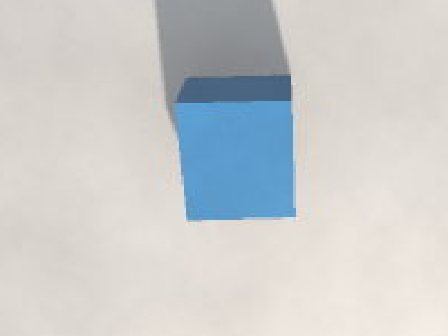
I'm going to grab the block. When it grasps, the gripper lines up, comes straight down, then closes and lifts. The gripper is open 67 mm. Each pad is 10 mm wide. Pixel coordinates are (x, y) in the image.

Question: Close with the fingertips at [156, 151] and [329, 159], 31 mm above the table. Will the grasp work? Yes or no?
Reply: Yes
